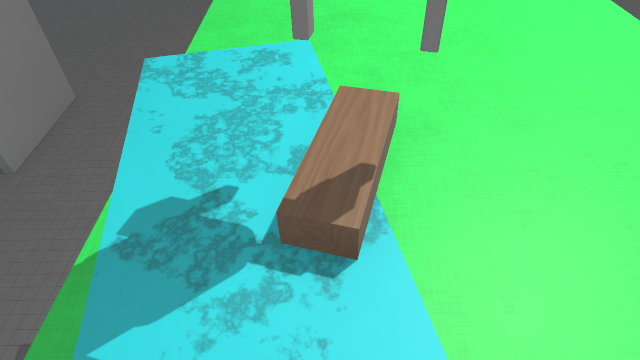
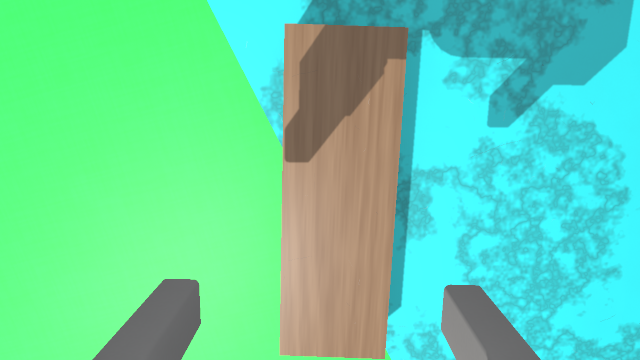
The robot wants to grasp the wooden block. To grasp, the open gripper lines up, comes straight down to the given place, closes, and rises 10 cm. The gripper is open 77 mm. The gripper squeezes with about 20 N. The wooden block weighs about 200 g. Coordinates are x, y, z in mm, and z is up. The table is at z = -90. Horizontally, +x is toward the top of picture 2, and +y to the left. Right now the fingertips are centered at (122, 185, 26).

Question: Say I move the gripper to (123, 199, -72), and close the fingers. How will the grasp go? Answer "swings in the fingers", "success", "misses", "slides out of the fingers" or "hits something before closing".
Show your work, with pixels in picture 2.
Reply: Open fingertips: (228, 215) and (367, 217)
Their height above the table: 18 mm
Way in: a finger hits the wooden block at (373, 241).
Answer: hits something before closing
